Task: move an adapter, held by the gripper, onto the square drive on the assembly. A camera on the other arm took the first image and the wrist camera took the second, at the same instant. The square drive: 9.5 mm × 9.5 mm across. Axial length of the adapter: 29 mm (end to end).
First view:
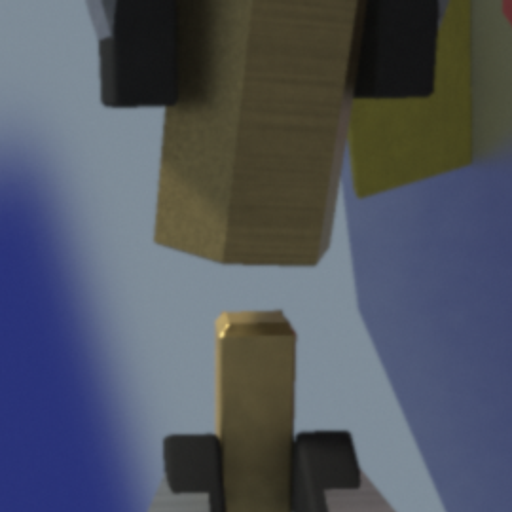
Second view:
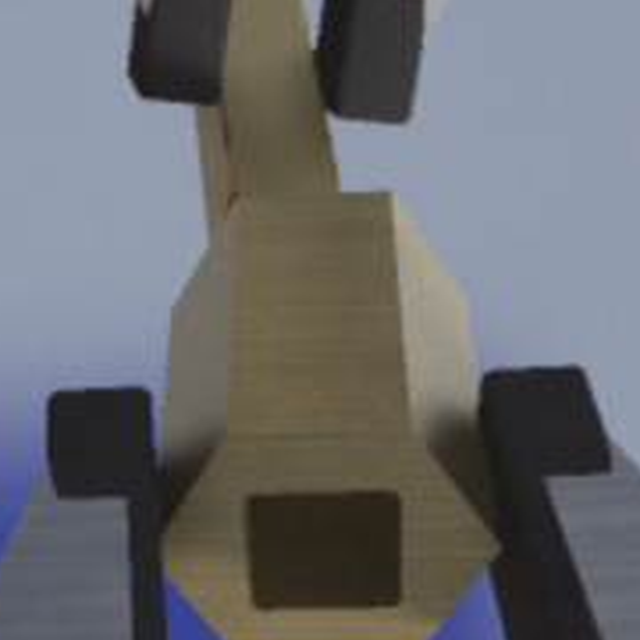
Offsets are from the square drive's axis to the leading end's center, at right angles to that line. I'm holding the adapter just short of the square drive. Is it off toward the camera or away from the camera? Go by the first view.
It's off toward the camera.
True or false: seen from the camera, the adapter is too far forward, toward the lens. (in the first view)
True
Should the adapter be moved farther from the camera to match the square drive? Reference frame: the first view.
Yes
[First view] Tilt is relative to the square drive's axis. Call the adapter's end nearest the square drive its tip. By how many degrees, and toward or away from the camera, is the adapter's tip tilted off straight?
3.1 degrees, away from the camera.
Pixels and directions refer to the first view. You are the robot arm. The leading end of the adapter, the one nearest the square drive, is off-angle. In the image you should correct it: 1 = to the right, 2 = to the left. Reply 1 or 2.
1
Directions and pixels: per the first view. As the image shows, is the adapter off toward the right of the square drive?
No
